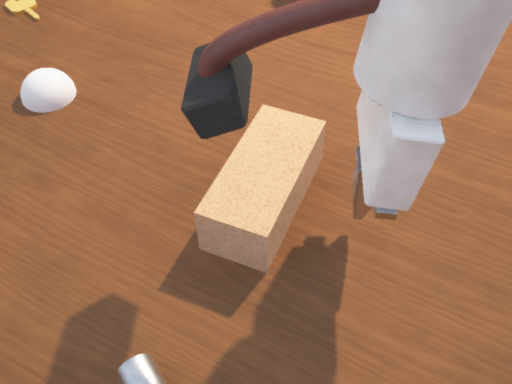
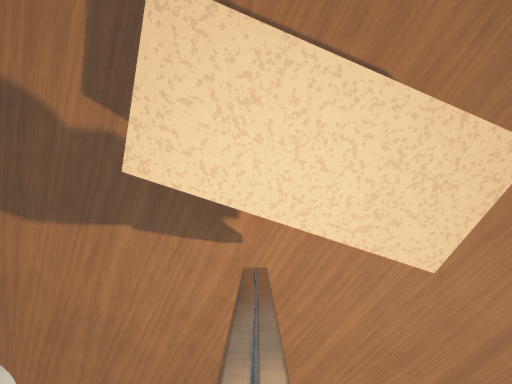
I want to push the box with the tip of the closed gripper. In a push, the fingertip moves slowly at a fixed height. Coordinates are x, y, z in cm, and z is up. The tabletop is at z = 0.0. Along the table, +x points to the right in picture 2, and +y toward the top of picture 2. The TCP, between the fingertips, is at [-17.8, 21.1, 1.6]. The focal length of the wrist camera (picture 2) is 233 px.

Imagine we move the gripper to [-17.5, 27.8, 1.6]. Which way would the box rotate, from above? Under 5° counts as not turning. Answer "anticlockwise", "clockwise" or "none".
clockwise
